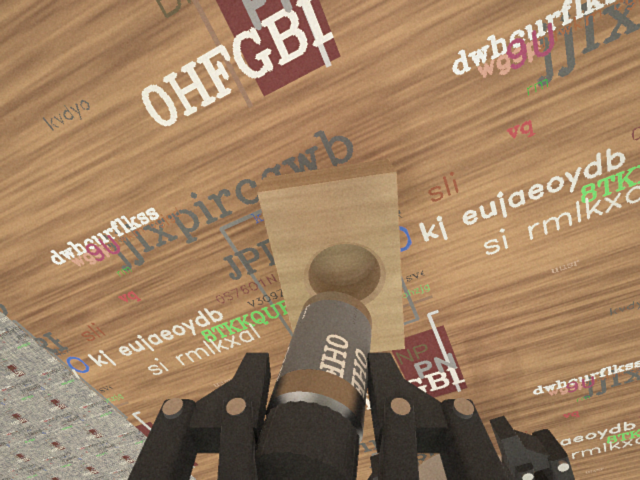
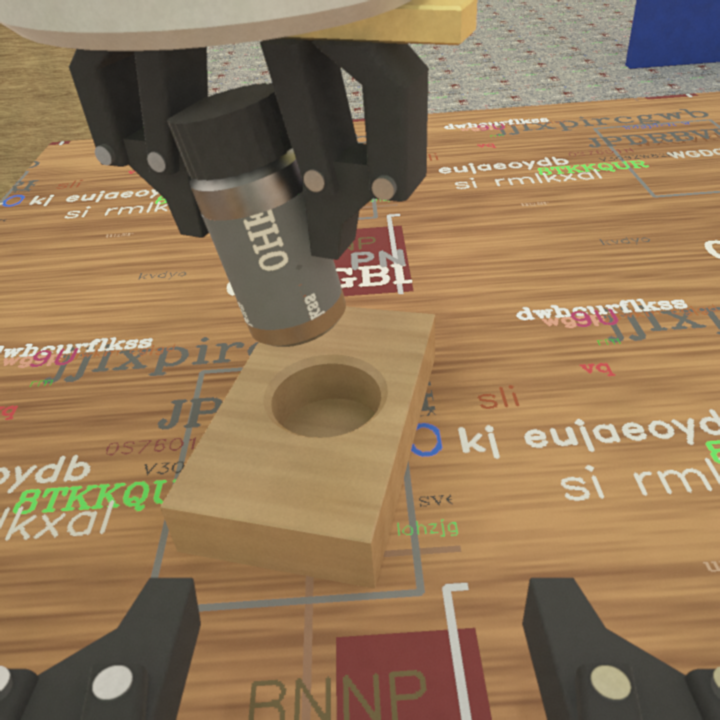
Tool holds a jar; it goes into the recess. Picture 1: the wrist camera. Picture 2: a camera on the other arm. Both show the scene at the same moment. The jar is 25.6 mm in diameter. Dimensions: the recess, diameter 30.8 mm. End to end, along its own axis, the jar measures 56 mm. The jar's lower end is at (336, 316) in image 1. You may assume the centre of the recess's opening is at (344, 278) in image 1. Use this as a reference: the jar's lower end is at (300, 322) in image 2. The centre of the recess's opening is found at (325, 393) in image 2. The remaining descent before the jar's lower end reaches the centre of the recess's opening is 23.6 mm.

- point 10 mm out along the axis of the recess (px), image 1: (346, 292)
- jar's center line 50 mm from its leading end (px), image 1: (306, 457)
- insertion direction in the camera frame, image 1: [0.00, -0.48, 0.88]
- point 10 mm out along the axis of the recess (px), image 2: (321, 365)
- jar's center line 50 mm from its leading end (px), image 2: (232, 130)
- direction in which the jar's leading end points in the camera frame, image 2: [0.24, 0.80, 0.56]
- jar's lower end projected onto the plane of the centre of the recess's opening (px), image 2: (310, 391)
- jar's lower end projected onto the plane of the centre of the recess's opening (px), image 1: (334, 279)
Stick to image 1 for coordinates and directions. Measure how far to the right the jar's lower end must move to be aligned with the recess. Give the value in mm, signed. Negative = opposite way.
4
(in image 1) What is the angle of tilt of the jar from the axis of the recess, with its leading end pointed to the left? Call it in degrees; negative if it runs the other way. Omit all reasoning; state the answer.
-11
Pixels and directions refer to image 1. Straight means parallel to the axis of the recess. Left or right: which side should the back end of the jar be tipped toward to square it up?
Right
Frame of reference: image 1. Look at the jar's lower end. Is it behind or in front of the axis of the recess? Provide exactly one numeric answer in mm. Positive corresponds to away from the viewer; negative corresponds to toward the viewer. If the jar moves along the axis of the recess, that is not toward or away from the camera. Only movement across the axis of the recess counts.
0
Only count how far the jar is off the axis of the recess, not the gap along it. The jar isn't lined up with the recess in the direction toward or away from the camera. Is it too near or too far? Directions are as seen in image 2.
Too far
